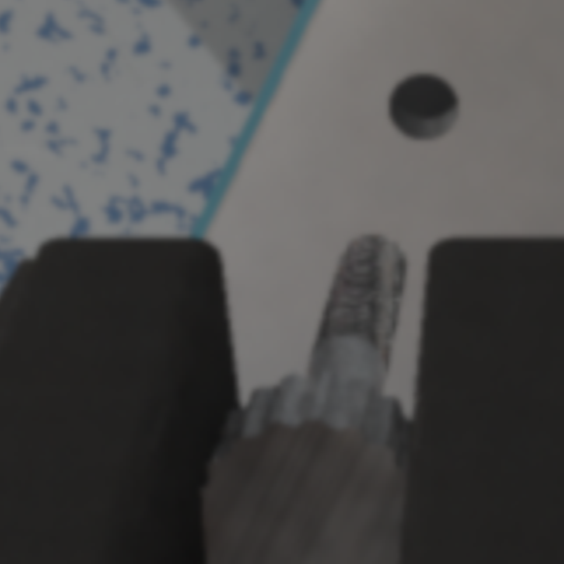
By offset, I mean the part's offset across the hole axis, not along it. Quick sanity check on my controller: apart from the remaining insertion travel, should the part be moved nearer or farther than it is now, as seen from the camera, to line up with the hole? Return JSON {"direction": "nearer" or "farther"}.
{"direction": "farther"}
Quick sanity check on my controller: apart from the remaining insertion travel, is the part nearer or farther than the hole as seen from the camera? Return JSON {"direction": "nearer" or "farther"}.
{"direction": "nearer"}
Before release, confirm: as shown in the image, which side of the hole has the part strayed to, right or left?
Left
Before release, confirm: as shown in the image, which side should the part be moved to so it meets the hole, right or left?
Right
